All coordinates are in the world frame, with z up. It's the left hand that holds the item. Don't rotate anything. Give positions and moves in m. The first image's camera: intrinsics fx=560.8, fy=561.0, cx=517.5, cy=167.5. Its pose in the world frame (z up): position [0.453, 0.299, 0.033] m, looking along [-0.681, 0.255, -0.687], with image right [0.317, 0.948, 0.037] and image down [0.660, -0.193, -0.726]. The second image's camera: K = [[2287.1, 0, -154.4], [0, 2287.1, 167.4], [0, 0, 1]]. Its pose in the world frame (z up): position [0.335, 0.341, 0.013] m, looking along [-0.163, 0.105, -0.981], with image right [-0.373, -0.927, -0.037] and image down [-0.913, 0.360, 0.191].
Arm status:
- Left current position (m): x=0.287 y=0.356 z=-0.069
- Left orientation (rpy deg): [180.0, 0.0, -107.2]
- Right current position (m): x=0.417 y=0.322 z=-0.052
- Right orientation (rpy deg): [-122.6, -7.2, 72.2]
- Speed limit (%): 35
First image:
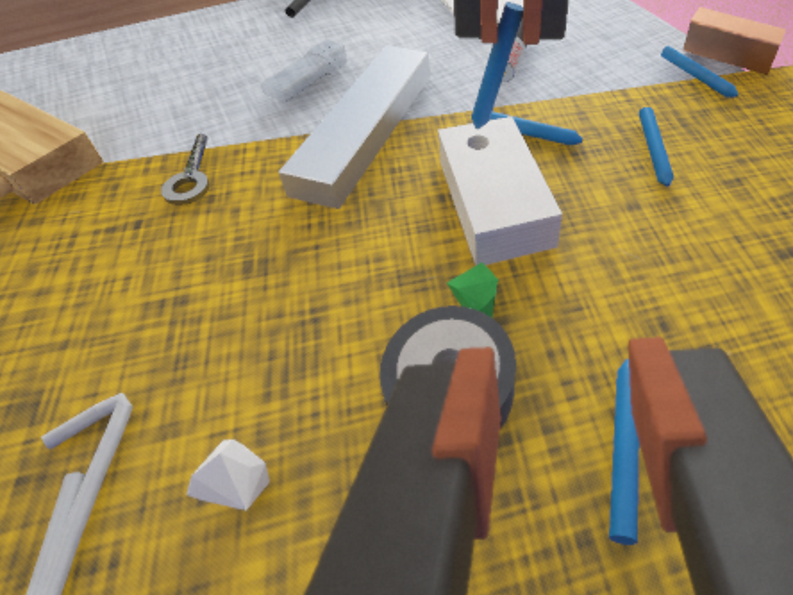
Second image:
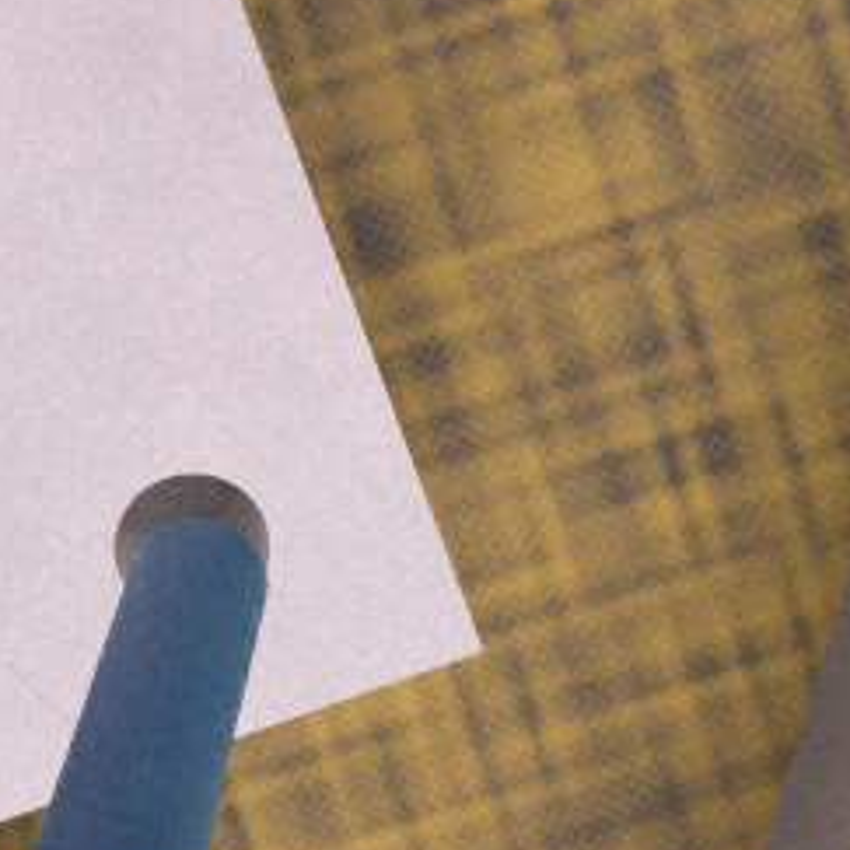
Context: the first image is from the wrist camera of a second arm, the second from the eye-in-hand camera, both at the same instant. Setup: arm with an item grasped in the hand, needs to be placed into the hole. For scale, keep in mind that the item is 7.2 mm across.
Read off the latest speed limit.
35%

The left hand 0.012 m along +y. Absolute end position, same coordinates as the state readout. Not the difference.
x=0.287 y=0.368 z=-0.069
